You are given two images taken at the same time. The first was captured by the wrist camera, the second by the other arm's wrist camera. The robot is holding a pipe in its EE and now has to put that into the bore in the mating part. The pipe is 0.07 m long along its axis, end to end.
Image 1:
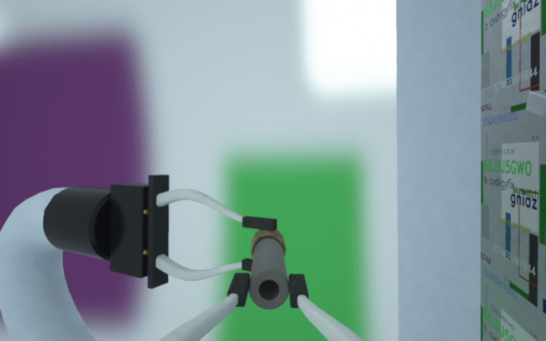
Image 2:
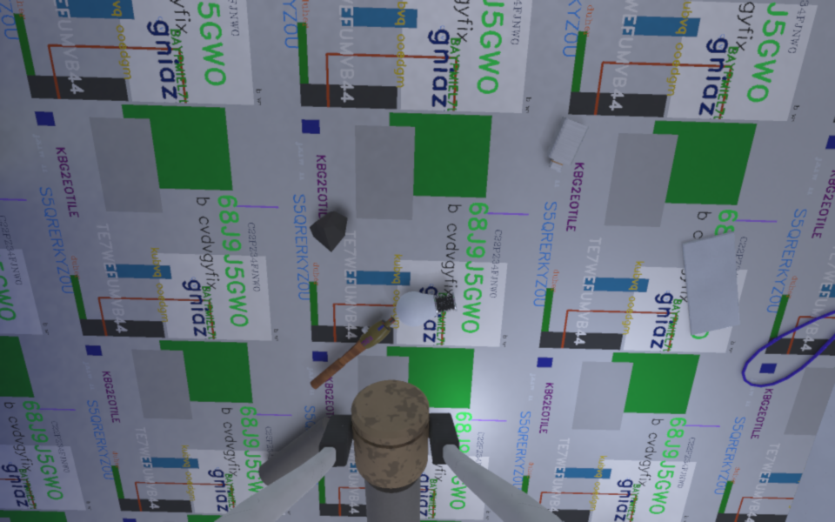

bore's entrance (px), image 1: [268, 250]
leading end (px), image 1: [268, 252]
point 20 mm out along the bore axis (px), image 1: [268, 258]
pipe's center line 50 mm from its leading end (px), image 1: [268, 276]
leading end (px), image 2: [392, 467]
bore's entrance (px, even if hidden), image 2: [391, 456]
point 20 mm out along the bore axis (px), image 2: [392, 494]
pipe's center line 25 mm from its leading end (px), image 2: [393, 513]
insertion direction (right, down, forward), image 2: [0.01, -0.85, -0.53]
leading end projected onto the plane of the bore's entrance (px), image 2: [392, 455]
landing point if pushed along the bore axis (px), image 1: [268, 250]

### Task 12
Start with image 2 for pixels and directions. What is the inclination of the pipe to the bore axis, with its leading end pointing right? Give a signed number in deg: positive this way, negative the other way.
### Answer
0
